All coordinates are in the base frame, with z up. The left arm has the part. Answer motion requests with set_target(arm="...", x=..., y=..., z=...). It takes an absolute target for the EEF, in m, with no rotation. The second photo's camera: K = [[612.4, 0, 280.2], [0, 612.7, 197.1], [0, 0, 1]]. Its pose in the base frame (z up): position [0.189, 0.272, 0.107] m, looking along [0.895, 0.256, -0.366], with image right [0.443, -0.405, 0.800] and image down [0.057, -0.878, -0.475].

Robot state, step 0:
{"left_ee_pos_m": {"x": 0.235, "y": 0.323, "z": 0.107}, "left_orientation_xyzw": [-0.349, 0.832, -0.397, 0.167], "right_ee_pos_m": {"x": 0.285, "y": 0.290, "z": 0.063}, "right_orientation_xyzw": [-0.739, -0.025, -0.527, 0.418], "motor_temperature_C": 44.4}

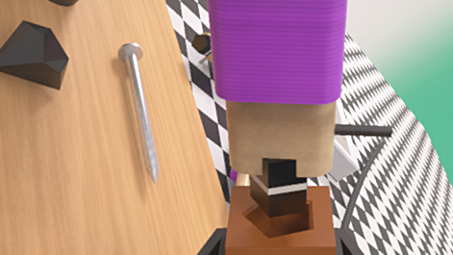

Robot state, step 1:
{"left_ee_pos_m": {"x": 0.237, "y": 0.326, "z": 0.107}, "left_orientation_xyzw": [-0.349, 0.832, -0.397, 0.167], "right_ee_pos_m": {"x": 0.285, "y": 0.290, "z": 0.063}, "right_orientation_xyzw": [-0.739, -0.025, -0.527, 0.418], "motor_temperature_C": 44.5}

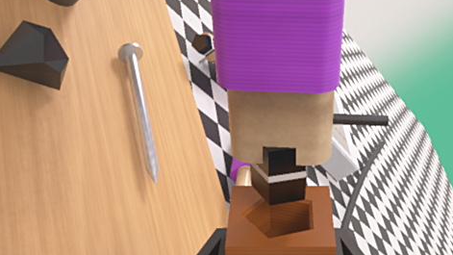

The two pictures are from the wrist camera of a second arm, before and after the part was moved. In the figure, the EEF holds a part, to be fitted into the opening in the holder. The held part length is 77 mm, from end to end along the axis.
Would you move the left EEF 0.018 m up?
set_target(arm="left", x=0.237, y=0.326, z=0.125)
